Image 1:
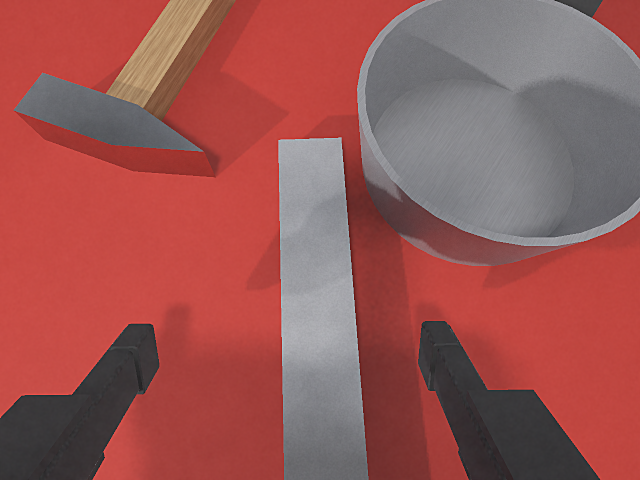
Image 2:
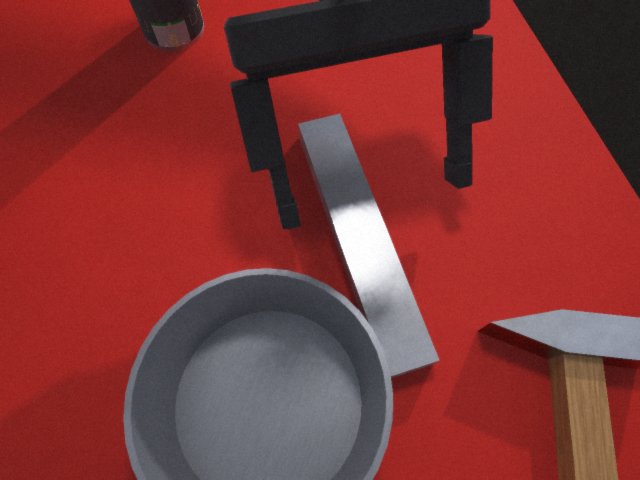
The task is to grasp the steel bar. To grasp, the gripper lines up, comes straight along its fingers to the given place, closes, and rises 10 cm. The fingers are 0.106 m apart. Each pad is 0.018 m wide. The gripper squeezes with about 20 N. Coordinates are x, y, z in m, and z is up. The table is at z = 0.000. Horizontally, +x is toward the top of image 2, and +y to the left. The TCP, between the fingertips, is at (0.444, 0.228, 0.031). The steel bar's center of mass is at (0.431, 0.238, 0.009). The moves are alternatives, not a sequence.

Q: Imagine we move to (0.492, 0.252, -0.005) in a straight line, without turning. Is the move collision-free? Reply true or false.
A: false

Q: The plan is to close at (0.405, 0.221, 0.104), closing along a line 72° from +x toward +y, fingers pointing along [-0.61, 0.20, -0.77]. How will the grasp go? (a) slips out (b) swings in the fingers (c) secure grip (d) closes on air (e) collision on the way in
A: d

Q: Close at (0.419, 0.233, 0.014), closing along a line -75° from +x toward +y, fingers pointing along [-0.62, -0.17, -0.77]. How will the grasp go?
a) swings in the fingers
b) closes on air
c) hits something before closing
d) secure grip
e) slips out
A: d

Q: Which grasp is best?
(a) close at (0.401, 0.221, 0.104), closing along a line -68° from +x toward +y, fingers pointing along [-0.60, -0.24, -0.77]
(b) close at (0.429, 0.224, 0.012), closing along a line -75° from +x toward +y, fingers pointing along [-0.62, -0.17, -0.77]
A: (b)

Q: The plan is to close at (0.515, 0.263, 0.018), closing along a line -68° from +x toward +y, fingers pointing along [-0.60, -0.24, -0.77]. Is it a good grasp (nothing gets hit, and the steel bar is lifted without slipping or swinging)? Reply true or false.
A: false

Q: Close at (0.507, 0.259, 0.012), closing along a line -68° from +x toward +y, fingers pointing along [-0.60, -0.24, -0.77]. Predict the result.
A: It swings in the fingers, since they grip too far from its center of mass.
